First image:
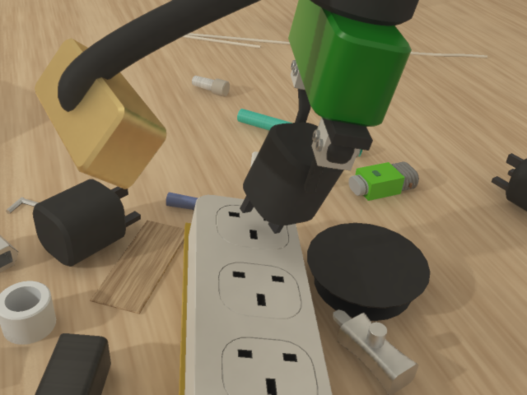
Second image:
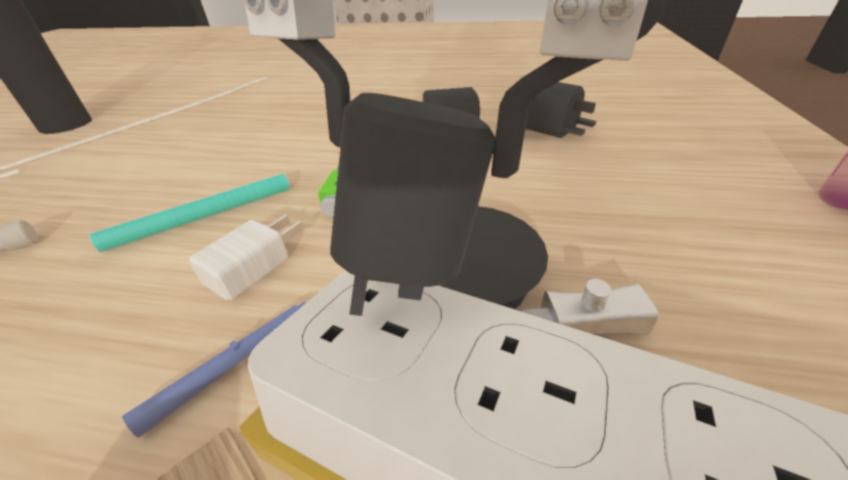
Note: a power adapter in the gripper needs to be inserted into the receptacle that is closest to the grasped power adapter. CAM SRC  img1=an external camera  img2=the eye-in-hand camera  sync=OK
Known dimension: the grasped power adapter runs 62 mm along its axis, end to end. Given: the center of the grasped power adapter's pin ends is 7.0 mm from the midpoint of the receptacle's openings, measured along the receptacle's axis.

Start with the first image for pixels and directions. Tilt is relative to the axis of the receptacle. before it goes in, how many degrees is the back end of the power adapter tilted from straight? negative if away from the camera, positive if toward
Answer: +4°
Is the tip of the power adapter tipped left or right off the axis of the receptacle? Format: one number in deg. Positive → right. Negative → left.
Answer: -10
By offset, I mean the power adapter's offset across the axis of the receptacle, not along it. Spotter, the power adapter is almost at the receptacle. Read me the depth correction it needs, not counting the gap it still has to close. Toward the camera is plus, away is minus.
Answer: +1 mm
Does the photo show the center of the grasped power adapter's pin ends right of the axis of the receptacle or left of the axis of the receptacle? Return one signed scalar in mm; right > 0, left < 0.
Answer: 7
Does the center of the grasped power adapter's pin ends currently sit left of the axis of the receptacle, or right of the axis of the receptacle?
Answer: Right
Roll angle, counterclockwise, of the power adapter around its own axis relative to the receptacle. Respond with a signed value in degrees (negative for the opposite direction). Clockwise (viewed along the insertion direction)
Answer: 29
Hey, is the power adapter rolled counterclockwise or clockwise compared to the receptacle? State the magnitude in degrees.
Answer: Counterclockwise, 29 deg
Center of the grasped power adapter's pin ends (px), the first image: (267, 219)
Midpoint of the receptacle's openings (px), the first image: (252, 226)
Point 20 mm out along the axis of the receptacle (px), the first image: (260, 200)
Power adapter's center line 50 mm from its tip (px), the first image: (301, 159)
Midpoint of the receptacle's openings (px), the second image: (375, 322)
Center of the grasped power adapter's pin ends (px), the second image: (387, 293)
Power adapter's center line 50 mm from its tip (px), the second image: (414, 150)
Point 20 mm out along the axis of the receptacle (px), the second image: (373, 273)
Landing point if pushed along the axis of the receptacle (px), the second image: (387, 309)
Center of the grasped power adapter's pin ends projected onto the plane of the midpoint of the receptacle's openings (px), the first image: (264, 228)
